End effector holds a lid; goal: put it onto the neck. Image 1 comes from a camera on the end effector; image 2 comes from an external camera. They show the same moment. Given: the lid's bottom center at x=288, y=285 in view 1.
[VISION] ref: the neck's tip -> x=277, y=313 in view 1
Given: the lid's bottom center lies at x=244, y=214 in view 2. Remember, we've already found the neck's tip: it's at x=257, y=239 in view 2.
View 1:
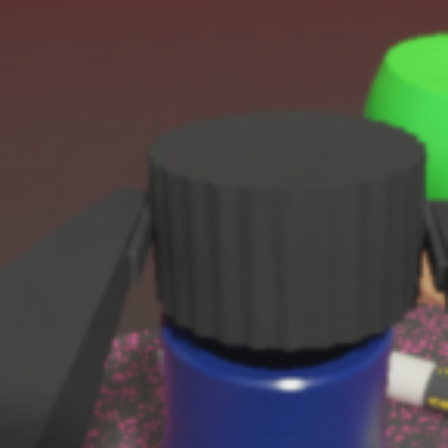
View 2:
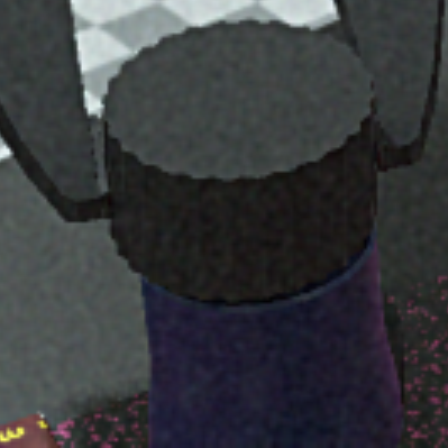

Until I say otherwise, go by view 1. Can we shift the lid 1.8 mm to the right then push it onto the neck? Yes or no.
No. That move goes the wrong way. Swing the lid's tail end 2° to the right and 6° toward the viewer, pivoting on its bottom. Shift the lid 1.8 mm to the left. Then push it straight on.
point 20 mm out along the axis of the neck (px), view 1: x=279, y=204
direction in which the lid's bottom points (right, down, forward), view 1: [-0.01, 0.97, 0.25]
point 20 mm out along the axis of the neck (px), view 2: x=247, y=135
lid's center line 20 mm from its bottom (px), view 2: x=240, y=115
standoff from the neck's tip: 5.3 mm
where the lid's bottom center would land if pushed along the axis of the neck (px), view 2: x=247, y=242
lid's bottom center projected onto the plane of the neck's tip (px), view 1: x=288, y=313
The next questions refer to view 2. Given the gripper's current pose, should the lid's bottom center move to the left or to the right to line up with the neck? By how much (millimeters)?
right, 1.8 mm
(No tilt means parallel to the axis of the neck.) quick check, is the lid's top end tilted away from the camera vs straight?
no
